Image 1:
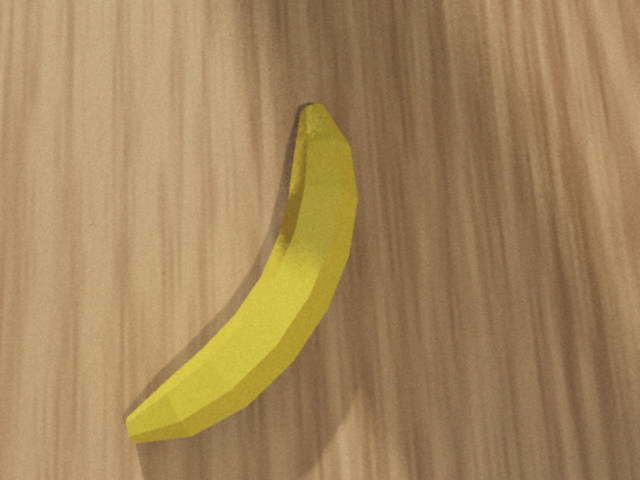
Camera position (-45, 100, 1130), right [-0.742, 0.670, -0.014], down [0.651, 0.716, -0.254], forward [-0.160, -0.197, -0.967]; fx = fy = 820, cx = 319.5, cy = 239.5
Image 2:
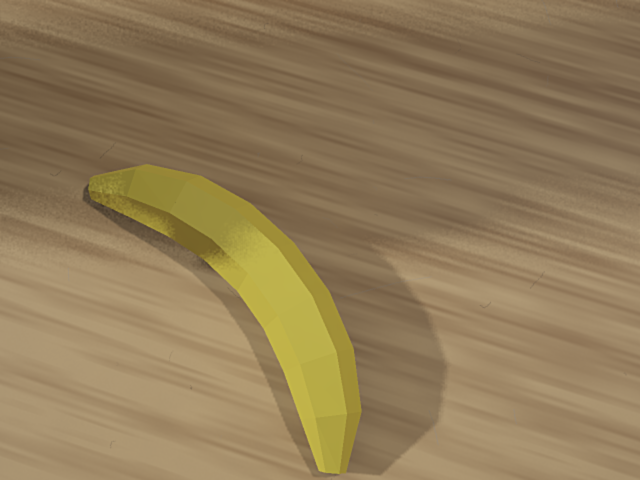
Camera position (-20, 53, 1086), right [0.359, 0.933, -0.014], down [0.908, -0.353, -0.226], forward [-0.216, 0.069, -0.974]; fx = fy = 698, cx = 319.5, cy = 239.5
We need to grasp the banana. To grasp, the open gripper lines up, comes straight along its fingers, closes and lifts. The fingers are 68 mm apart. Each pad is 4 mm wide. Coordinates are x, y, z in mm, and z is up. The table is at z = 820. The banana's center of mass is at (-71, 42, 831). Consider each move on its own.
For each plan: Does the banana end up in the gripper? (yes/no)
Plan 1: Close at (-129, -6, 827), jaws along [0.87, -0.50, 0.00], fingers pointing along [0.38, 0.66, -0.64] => no
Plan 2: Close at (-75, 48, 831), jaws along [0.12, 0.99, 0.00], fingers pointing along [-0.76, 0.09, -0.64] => yes
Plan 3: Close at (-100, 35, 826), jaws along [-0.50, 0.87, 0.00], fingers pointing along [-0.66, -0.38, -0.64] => yes
